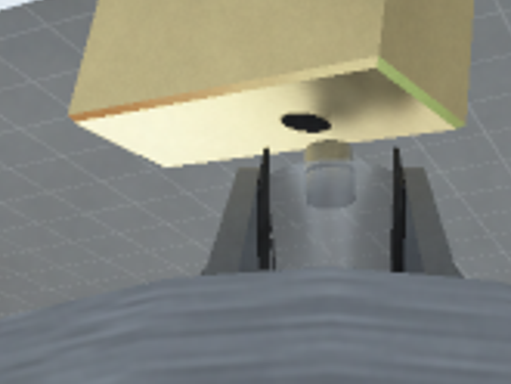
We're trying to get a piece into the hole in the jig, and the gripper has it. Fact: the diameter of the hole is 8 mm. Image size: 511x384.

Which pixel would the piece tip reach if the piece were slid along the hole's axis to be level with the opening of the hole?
(330,131)

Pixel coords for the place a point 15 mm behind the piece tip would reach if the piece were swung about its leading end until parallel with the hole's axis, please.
(316,243)

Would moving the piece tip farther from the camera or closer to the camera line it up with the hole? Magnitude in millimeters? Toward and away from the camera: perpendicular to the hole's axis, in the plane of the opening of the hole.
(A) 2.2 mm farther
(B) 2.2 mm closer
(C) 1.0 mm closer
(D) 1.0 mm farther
B

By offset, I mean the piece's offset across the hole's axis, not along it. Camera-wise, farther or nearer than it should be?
Farther

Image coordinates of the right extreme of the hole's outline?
(331,126)

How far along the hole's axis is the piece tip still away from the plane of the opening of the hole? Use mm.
2.7 mm

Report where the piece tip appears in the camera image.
(328,148)

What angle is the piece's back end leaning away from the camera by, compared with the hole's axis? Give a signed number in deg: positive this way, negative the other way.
-1

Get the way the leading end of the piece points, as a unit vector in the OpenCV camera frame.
[-0.03, -0.89, 0.46]

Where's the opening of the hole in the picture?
(305,122)

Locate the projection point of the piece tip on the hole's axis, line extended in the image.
(303,139)
